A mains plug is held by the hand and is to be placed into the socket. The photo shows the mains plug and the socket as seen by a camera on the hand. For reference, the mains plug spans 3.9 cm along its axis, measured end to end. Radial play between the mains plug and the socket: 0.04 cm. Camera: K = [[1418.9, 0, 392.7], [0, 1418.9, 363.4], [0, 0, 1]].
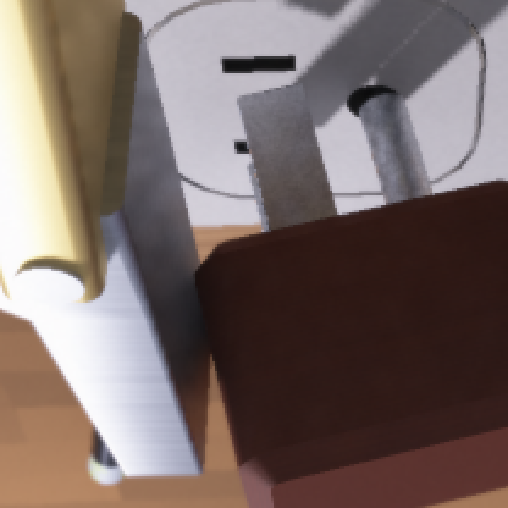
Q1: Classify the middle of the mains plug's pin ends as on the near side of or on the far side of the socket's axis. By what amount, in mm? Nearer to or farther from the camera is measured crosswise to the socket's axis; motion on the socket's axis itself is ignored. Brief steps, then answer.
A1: Leading end at (323, 115), socket at (315, 105)
Gap along the axis ≈ 1.8 mm
Pushed straight in, it lands at (323, 101)
Its miss has a component of 3.9 px to the near side
Scale that way ≈ 6.48 px/mm
Offset = 3.9 / 6.48 = 0.6 mm
Answer: 0.6 mm to the near side
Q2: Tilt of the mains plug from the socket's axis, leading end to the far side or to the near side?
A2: near side
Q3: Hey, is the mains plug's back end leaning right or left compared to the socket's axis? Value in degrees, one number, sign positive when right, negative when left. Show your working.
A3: Leading end at (323, 115)
30 mm back along its center line: (400, 392)
If it were straight, that would be at (330, 383)
The difference has a component of 70.9 px right
At about 11.1 px/mm, that's 70.9 / 11.1 = 6.4 mm
Its back end leans asin(6.4 / 30) = 12° that way, so its leading end points left
Answer: +12
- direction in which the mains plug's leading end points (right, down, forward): [-0.25, -0.90, 0.35]
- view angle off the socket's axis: 51°
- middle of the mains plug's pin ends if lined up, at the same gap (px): (315, 119)
